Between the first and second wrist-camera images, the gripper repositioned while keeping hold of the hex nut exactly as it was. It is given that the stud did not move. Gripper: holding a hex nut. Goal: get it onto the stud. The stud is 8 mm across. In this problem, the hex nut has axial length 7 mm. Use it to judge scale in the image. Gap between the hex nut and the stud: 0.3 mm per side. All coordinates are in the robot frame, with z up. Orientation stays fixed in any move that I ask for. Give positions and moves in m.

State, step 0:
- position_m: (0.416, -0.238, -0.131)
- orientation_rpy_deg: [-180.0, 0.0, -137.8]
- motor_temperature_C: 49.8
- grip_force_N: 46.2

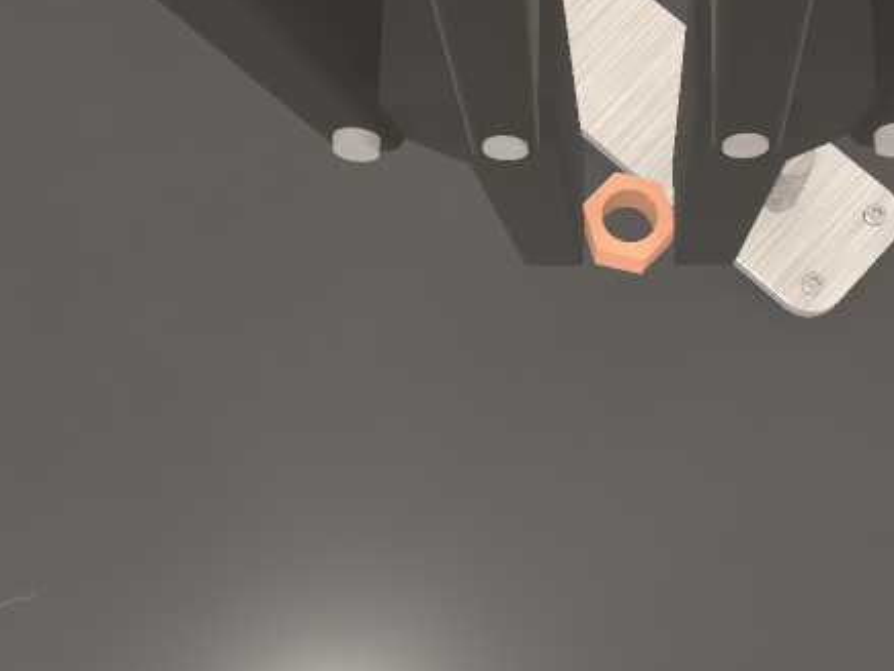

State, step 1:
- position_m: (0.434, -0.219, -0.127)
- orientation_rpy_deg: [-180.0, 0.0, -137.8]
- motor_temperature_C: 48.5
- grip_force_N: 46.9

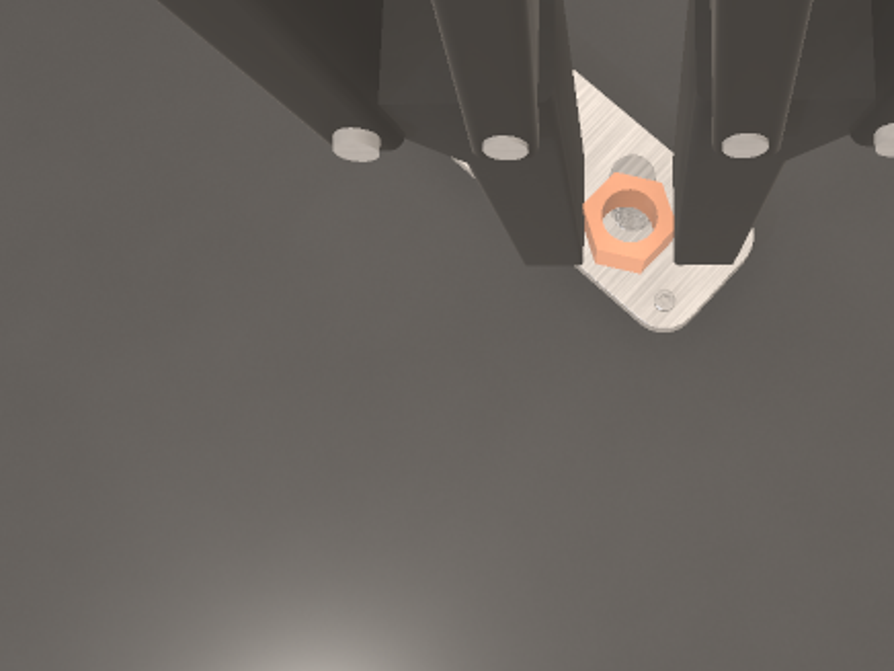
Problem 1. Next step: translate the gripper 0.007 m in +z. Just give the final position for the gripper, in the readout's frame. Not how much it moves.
(0.434, -0.219, -0.120)

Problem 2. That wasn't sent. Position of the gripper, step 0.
(0.416, -0.238, -0.131)
